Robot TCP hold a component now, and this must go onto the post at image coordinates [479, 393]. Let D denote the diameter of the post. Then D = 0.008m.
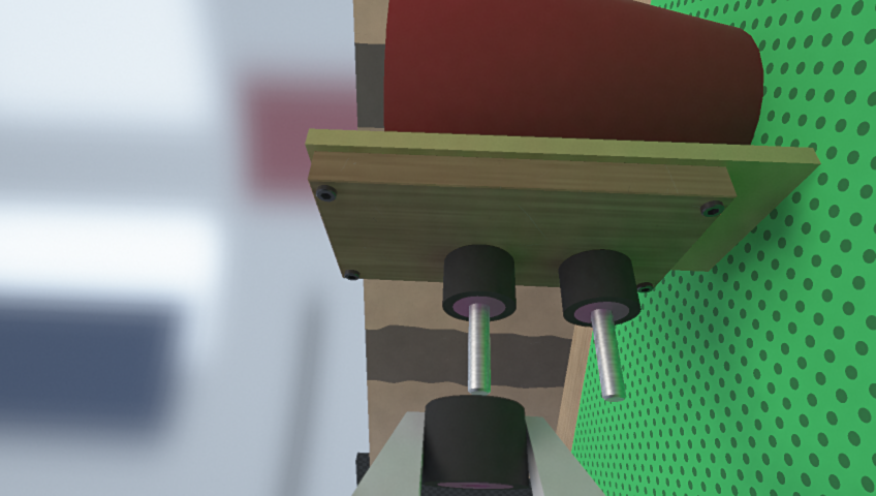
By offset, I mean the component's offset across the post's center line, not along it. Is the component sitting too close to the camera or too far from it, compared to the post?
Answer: Too close

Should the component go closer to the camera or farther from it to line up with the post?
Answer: Farther

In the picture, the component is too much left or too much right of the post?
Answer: Too much left

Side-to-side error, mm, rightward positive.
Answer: -1.6 mm

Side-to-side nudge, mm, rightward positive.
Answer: 1.6 mm
